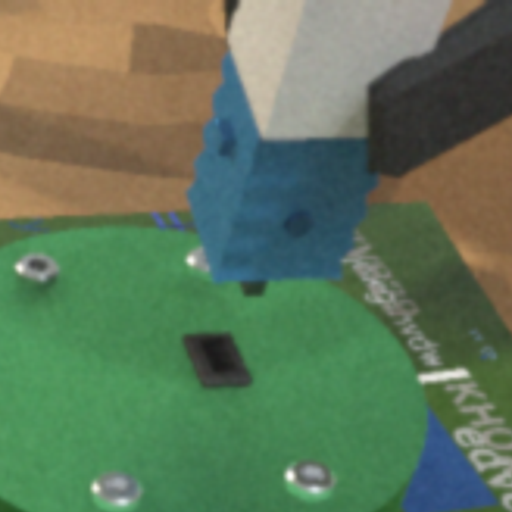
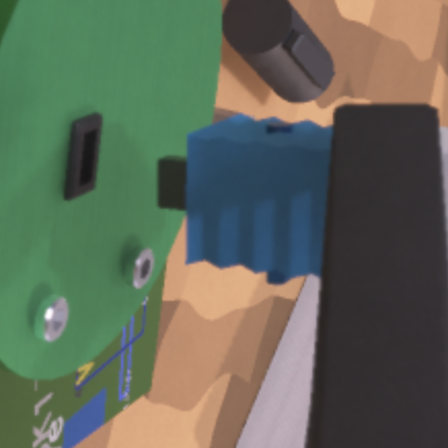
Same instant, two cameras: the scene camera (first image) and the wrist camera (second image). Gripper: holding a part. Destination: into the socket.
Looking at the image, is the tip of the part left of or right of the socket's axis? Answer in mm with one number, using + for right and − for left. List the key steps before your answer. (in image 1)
Tip at (247, 280), socket at (218, 355)
Gap along the axis ≈ 10.5 mm
Pushed straight in, it lands at (228, 353)
Its miss has a component of 9.5 px right
Scale that way ≈ 8.3 px/mm
Offset = 9.5 / 8.3 = 1.1 mm
Answer: +1.1

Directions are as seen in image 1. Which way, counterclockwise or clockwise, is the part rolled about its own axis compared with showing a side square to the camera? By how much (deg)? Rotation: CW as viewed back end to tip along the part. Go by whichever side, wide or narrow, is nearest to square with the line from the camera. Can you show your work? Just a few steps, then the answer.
Across its tip, its midline runs from (238, 280) to (257, 279)
Square to the camera, that would run from (237, 277) to (257, 282)
So it's rolled about 25° counterclockwise
Answer: Counterclockwise, 25°

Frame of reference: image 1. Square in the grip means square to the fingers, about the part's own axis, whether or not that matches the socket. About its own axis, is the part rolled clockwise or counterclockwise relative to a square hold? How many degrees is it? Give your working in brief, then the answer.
Across its tip, its midline runs from (238, 280) to (257, 279)
Square in the fingers, that would run from (239, 283) to (255, 276)
So it's rolled about 26° clockwise
Answer: Clockwise, 26°

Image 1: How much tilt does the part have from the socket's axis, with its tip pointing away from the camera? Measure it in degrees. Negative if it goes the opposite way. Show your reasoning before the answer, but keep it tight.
If it were straight, the part would be seen about 57° from end-on
It's seen about 51° from end-on
Its back end leans 57 - 51 = 6° towards the camera, so its tip points away from the camera
Answer: +6

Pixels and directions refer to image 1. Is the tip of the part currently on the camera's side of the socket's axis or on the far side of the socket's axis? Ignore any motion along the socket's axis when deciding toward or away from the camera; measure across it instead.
Far side

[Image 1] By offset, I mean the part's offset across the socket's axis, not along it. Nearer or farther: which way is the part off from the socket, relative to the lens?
Farther
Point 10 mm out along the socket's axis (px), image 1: (236, 284)
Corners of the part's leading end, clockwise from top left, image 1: (232, 262), (251, 262), (262, 297), (243, 298)
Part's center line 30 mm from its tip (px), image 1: (322, 52)
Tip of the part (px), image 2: (161, 181)
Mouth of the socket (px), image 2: (88, 157)
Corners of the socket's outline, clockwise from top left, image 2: (84, 133), (97, 128), (91, 181), (78, 187)
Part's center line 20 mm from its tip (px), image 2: (321, 198)
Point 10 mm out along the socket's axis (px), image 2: (163, 176)
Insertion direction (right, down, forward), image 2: [-0.93, -0.21, 0.29]
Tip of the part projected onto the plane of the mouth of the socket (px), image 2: (82, 161)
